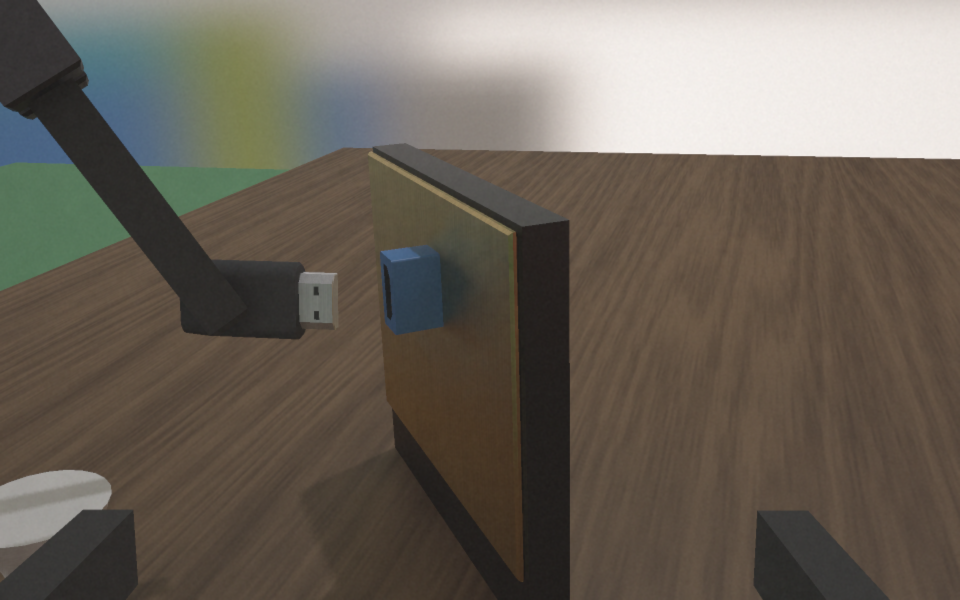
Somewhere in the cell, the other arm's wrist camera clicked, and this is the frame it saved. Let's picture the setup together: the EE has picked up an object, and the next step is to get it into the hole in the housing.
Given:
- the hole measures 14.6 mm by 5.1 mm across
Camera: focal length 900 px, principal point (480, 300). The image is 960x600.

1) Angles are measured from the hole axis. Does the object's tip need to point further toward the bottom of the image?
No
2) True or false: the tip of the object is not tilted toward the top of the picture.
True
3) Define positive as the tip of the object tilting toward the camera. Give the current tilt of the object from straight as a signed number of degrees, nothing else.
29
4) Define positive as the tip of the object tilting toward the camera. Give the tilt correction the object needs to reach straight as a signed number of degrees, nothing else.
-29
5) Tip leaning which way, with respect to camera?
Toward the camera.
